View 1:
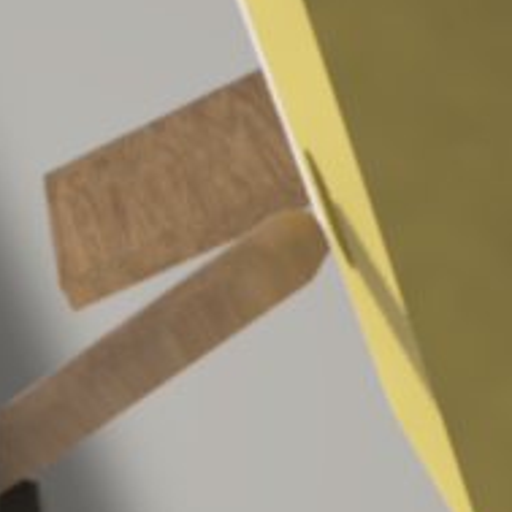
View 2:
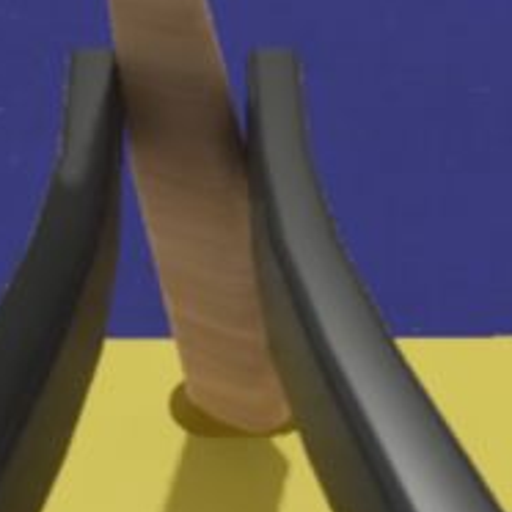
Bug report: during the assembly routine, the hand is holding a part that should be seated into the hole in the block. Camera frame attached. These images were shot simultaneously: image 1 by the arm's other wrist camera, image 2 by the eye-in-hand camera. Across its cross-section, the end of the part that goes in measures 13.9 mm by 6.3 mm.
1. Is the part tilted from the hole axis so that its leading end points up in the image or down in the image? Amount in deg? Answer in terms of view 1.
up, 12 degrees

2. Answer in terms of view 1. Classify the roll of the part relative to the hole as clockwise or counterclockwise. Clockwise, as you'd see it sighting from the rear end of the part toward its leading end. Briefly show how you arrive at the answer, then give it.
Across its leading end, its midline runs from [310, 221] to [327, 239]
Matched to the hole, that would run from [312, 225] to [325, 235]
So it's rolled about 28° clockwise
Final answer: clockwise

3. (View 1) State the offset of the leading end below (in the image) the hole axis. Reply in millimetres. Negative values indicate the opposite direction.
1.8

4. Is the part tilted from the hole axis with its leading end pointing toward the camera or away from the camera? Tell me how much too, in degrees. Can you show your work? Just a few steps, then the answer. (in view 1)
If it were straight, the part would be seen about 85° from end-on
It's seen about 80° from end-on
Its rear end leans 85 - 80 = 5° toward the camera, so its leading end points away from the camera
Final answer: away, 5 degrees

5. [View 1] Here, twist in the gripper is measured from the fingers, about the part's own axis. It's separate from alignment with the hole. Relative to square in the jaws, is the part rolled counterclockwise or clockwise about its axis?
clockwise
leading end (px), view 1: [319, 230]
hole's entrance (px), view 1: [330, 210]
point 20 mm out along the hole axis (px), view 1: [190, 273]
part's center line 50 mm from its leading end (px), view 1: [12, 445]
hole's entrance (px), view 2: [239, 404]
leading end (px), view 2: [242, 413]
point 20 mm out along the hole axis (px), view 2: [242, 291]
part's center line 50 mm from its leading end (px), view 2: [189, 156]
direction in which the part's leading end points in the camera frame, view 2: [0.14, 0.71, 0.69]
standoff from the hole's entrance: 2.6 mm
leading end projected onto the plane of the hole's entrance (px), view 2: [241, 427]
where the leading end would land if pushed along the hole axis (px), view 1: [338, 221]
